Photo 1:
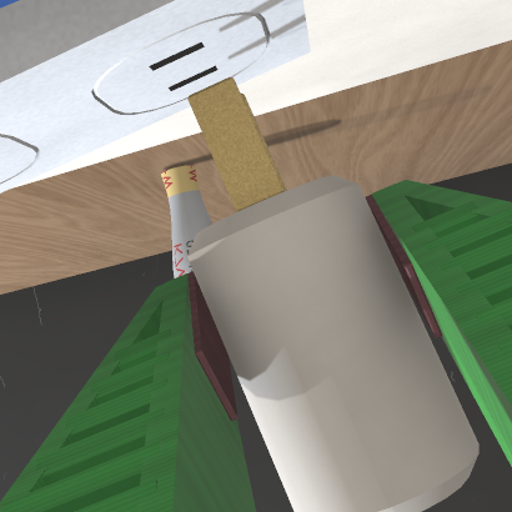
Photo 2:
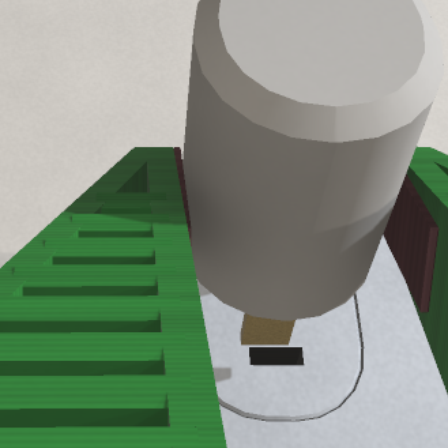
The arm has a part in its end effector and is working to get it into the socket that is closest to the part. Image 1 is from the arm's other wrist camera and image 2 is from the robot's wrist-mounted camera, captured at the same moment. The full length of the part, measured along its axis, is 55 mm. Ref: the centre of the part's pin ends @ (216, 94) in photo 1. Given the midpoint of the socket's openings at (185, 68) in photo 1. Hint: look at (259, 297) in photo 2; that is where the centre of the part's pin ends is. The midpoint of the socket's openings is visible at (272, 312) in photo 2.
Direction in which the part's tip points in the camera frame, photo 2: [-0.01, 0.66, 0.75]
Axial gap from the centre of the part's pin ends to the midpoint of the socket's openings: 5.1 mm
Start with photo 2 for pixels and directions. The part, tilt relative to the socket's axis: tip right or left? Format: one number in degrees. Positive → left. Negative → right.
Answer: -1
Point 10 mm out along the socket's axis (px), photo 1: (214, 134)
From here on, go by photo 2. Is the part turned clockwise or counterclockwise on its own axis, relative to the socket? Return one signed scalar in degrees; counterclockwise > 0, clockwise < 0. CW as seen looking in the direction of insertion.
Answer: 1
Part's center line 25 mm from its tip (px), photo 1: (293, 268)
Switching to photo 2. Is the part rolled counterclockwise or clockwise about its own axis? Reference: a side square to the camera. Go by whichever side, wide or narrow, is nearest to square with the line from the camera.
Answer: Counterclockwise
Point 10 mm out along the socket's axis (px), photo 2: (281, 281)
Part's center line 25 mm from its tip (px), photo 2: (281, 196)
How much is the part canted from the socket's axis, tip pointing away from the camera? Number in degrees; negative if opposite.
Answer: -3
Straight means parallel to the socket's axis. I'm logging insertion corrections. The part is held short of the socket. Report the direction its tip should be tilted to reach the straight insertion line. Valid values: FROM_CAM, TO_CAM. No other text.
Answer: FROM_CAM
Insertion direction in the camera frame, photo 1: [-0.38, -0.90, 0.22]
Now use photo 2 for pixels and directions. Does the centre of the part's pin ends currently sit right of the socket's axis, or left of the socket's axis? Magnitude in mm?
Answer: 2.3 mm left
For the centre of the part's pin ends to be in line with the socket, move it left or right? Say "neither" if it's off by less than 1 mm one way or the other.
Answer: Right
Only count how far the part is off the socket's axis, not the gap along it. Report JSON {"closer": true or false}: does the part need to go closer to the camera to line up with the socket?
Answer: {"closer": false}
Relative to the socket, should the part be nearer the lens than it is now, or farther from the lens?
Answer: Farther
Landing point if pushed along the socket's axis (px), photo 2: (255, 313)
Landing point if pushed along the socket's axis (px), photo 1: (201, 60)
